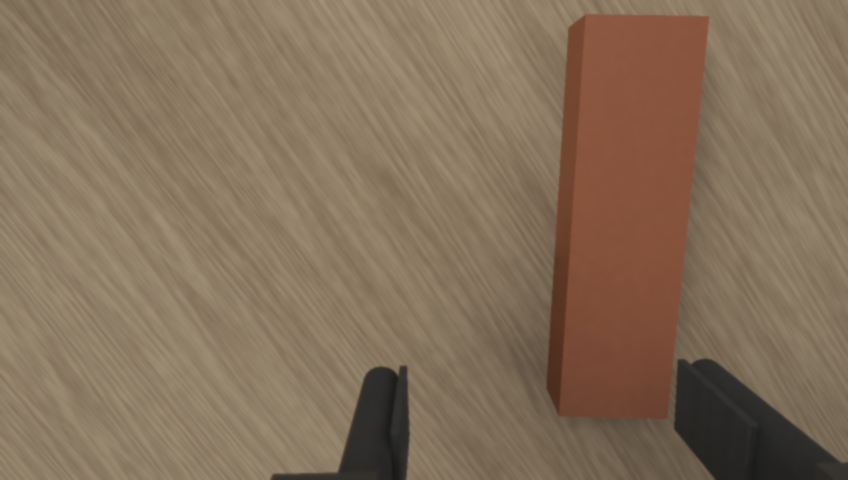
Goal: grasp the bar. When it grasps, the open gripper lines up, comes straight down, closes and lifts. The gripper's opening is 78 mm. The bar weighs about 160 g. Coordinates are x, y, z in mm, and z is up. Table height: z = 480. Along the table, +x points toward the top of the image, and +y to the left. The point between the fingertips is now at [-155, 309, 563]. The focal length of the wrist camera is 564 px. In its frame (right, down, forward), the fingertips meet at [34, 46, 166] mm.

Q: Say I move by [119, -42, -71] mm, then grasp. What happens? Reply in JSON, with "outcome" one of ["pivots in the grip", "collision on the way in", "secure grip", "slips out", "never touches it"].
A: {"outcome": "secure grip"}
